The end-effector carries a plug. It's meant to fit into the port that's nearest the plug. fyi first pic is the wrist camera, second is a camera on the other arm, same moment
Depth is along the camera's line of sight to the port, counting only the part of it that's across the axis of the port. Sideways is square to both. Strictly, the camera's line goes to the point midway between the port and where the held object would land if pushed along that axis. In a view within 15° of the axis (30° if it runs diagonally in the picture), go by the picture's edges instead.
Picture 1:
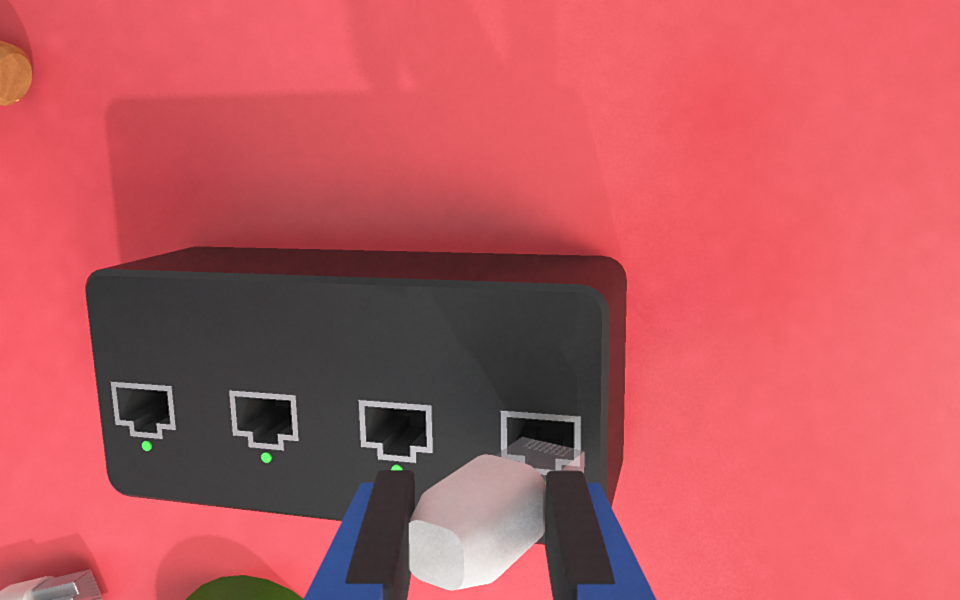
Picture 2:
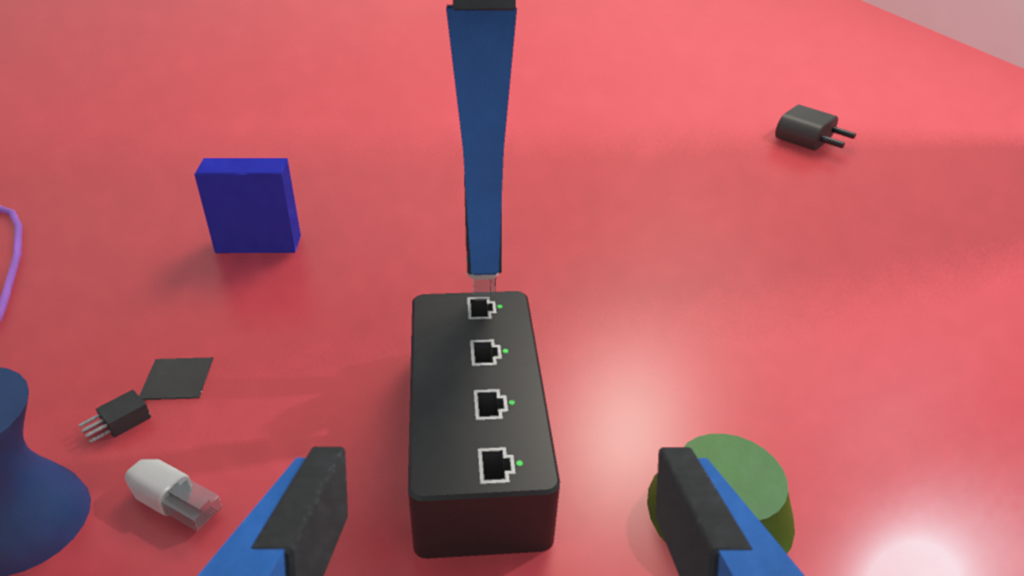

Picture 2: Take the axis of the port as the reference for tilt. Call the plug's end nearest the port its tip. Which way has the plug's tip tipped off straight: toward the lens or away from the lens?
Away from the lens, by 16°.

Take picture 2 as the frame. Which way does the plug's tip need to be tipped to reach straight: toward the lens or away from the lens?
Toward the lens, by 16°.

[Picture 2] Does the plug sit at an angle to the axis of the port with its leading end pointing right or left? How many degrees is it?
left, 1°

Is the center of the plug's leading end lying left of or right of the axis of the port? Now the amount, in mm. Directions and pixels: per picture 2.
right, 1.0 mm

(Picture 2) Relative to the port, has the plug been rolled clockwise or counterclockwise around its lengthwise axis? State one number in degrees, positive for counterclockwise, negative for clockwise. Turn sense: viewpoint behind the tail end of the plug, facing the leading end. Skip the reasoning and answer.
-1

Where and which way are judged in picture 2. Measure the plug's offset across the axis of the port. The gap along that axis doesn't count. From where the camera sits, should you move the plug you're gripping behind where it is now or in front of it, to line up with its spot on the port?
In front

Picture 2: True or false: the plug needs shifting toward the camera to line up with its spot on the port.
True

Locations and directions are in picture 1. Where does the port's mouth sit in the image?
(540, 438)

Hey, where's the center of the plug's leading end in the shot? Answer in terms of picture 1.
(553, 461)

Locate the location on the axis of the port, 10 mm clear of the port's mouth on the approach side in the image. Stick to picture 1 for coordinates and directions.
(528, 460)

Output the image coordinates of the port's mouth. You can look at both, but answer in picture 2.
(479, 307)

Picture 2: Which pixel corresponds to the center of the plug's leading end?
(481, 289)

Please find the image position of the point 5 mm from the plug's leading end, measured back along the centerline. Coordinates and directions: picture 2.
(481, 281)

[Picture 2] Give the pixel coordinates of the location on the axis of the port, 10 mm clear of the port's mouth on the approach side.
(479, 288)

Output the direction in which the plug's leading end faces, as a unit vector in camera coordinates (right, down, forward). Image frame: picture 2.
[-0.05, 0.59, 0.81]

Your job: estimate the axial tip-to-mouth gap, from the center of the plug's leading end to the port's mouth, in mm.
7.0 mm

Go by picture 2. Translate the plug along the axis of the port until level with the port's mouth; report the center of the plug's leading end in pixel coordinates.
(481, 302)

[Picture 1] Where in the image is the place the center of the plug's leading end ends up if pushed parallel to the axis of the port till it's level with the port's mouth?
(560, 446)

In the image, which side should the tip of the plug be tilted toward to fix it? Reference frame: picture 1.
Left
